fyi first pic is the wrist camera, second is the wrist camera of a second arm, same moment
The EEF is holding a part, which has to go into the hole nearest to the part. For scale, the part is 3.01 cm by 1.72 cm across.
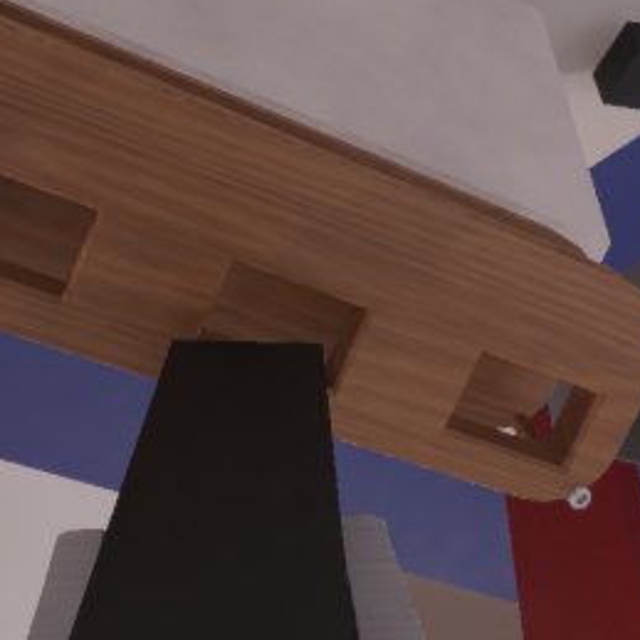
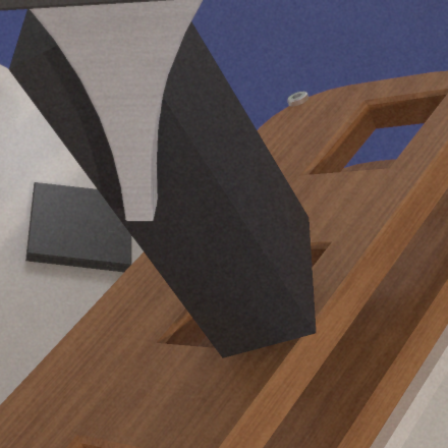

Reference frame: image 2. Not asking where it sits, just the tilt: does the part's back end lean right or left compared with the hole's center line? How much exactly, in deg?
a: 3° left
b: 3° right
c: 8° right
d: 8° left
d
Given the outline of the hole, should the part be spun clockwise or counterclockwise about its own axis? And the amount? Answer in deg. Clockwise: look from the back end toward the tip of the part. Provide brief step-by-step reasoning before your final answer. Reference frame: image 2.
Across its tip, its midline runs from [224, 298] to [312, 271]
Matched to the hole, that would run from [228, 284] to [308, 287]
So it's rolled about 25° counterclockwise
Final answer: clockwise, 25°
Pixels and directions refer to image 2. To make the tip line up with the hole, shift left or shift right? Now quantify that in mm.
left, 4.4 mm
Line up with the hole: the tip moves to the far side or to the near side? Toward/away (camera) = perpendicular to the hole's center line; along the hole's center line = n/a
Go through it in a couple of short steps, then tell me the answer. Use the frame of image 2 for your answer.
Image 2: tip at [267, 285], hole at [244, 292]
Image 1: tip at [247, 382], hole at [284, 328]
Let g be the gap along the axis, d the offset away from image 2's camera, and s the offset to the right in image 2
s ≈ 4.4 mm
In image 2 it looks -0.5 mm out along the axis: 0.87 g + 0.5 d - 0.01 s = -0.5
In image 1 it looks -10.8 mm across the axis (right is positive): 1.0 d - 0.04 s = -10.8
Solving: g = 5.6 mm, d = -10.6 mm
Final answer: far side
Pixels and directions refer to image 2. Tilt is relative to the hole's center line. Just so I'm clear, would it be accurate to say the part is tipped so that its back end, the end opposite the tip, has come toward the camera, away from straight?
Yes
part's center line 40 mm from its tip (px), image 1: [229, 552]
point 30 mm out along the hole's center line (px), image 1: [323, 432]
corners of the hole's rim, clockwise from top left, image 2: [242, 246], [325, 244], [245, 346], [162, 340]
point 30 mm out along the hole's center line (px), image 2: [187, 165]
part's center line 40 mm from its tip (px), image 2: [164, 131]
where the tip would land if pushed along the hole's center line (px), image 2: [277, 309]
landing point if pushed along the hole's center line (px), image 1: [243, 365]
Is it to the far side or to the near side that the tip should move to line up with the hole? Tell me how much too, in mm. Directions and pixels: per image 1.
near side, 4.7 mm
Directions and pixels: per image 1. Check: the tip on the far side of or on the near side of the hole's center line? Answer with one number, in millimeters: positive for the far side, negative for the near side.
4.7
